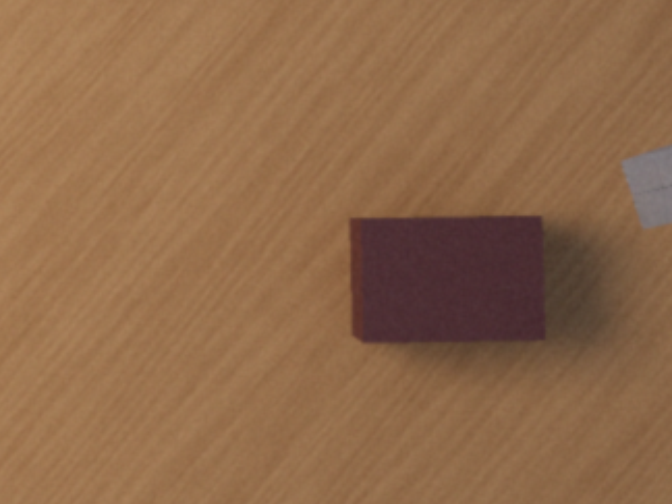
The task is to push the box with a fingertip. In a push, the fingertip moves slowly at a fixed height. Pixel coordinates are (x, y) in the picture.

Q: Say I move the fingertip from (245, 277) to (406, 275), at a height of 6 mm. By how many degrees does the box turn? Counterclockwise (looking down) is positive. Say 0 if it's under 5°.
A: 0
